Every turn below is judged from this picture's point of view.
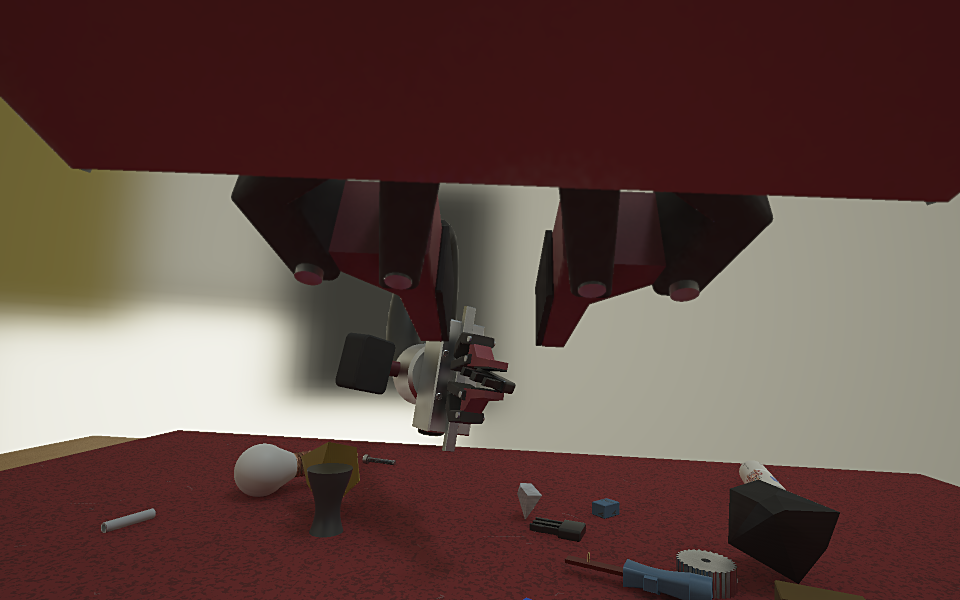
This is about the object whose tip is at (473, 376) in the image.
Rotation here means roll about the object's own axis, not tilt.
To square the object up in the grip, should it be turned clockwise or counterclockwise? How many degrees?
counterclockwise, 17°

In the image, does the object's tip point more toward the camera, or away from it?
toward
